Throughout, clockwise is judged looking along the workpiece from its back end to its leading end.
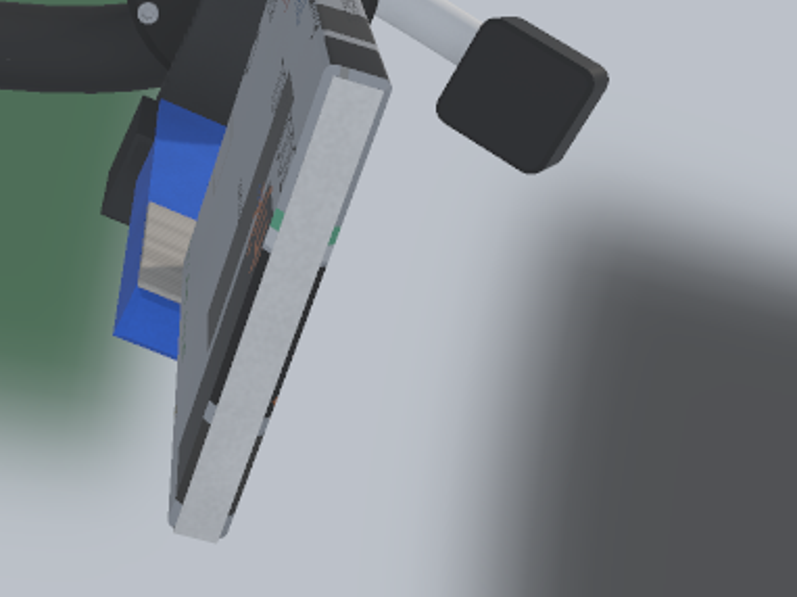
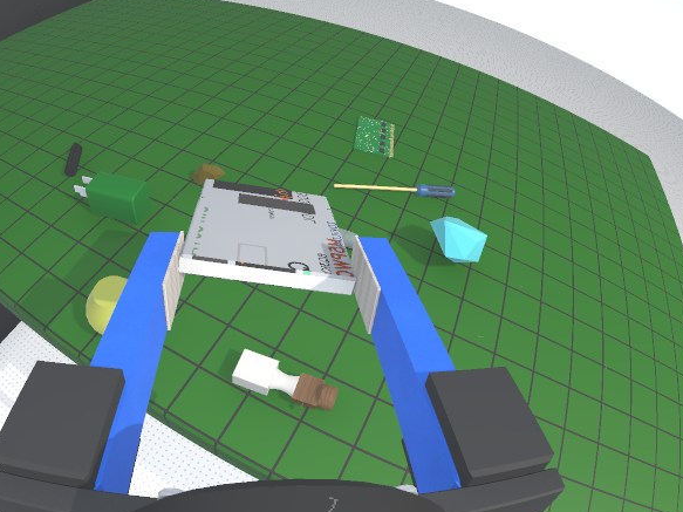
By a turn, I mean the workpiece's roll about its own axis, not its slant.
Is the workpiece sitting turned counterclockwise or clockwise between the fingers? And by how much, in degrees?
Clockwise, 7°
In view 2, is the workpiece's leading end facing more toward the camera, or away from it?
Away
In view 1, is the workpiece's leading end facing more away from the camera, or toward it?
Toward
